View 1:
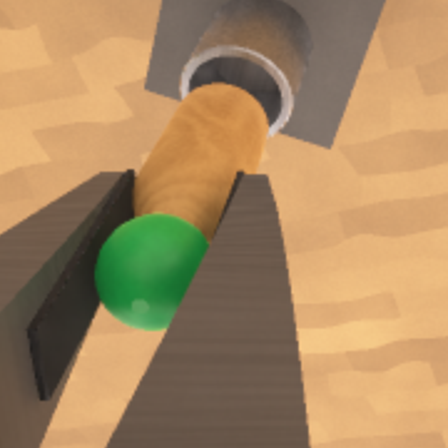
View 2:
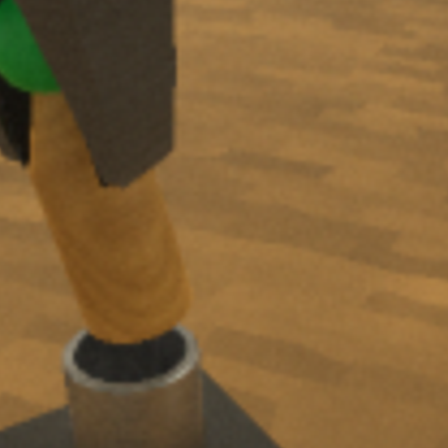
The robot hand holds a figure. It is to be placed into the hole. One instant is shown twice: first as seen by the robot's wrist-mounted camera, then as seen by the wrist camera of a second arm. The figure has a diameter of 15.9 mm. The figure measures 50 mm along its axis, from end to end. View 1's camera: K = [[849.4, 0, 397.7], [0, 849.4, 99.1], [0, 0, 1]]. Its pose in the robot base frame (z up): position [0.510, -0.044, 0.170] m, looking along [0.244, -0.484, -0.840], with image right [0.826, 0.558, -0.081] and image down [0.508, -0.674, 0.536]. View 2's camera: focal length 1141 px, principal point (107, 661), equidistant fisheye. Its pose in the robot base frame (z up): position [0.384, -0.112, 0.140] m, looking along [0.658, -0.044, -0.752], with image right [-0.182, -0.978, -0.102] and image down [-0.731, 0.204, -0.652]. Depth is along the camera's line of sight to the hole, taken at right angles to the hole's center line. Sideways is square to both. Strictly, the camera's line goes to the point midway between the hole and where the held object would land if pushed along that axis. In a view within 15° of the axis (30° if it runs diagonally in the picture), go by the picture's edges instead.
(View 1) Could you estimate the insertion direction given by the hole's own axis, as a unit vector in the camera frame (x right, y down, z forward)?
[0.08, -0.54, 0.84]
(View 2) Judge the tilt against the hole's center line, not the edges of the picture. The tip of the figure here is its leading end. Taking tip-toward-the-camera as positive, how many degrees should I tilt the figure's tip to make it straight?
3 degrees
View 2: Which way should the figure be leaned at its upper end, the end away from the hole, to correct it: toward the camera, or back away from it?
Back away from it
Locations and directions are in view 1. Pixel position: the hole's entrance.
(235, 97)
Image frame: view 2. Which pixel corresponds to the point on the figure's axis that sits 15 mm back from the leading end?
(110, 224)
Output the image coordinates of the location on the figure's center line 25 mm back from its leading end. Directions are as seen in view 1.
(189, 197)
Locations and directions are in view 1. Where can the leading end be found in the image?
(222, 125)
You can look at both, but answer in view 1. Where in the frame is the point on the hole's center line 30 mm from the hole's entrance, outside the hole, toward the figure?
(185, 206)
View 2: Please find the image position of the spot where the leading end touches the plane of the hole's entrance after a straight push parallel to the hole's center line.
(143, 346)
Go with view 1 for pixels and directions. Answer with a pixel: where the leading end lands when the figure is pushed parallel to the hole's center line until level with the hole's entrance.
(231, 105)
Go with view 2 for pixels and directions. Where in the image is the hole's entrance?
(130, 350)
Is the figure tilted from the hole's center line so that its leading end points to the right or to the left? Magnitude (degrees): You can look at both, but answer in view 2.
10° right
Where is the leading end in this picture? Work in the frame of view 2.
(139, 310)
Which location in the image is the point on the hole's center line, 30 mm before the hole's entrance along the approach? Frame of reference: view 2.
(109, 163)
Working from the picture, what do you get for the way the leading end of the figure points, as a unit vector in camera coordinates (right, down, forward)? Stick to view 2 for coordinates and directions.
[0.28, 0.58, 0.76]
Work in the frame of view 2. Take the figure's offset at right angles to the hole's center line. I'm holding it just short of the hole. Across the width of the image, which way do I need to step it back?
To the left.
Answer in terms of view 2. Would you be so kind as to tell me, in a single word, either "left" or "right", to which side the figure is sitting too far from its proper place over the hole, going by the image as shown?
right
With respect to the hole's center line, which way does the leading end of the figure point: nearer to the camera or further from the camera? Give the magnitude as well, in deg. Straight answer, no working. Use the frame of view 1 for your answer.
11° further
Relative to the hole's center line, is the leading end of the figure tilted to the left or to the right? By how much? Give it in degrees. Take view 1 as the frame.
0°
